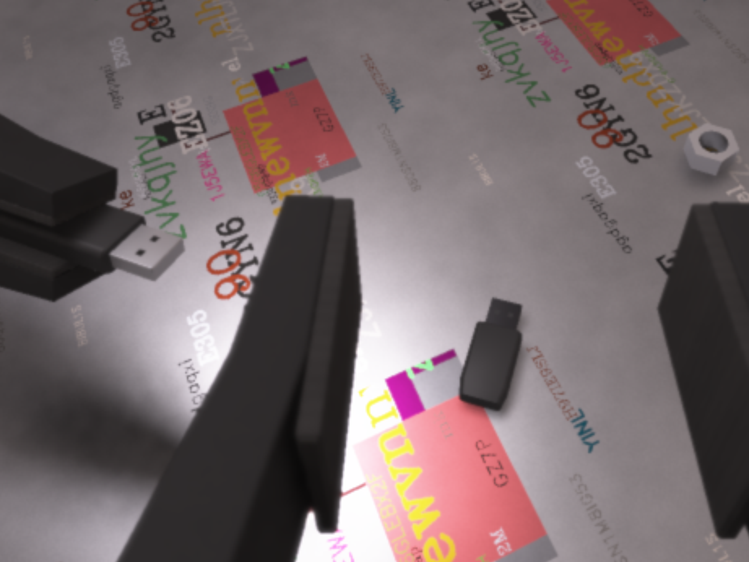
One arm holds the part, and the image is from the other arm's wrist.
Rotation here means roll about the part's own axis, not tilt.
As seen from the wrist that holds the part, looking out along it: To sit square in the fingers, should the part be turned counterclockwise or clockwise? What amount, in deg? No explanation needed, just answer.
Counterclockwise, 18°
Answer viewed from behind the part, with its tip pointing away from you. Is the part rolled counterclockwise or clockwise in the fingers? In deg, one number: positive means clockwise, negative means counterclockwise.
18
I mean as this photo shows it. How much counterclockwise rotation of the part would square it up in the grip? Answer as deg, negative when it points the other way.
-18
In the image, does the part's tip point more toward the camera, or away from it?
Toward
